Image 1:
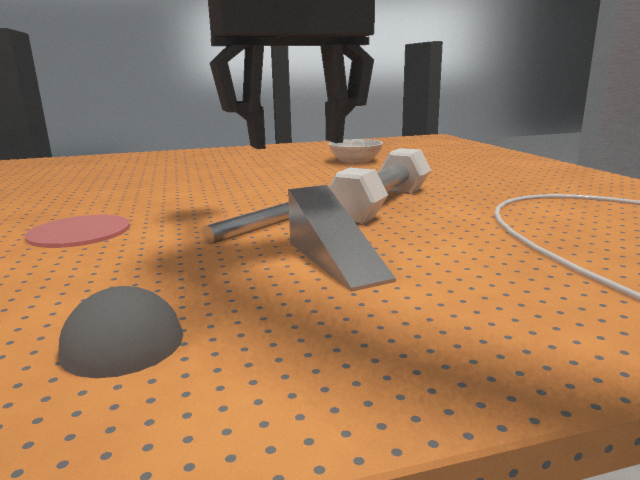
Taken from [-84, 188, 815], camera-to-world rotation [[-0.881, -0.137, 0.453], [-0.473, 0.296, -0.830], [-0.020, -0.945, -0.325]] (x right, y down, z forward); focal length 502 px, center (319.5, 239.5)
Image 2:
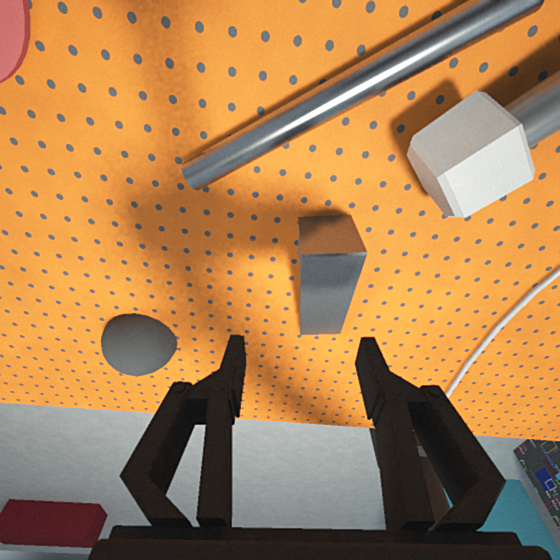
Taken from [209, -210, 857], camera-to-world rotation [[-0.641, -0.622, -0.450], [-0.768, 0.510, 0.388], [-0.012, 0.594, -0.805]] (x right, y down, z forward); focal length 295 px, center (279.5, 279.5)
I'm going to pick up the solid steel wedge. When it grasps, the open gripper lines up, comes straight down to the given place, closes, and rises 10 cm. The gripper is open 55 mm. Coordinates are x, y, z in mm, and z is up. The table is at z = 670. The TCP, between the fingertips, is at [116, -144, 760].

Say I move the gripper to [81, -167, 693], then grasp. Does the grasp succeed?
No.

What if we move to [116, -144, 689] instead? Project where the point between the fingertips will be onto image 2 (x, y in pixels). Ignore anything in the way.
[296, 268]

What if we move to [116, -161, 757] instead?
[329, 330]

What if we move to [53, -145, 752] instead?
[365, 392]

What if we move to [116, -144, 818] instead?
[309, 485]
